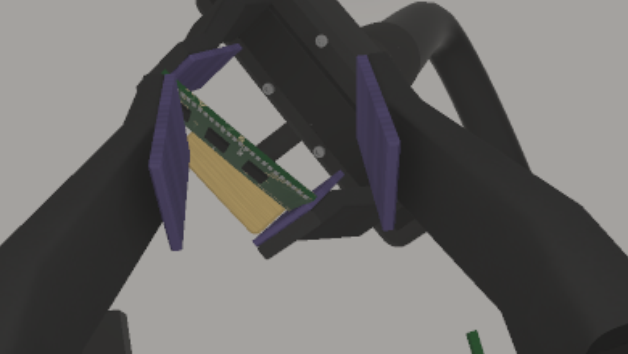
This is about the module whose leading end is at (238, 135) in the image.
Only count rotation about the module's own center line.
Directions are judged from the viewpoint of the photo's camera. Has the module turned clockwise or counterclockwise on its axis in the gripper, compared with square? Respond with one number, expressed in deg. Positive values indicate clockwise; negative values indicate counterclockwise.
-13
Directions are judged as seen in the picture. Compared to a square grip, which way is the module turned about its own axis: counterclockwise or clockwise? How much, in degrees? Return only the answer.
counterclockwise, 13 deg
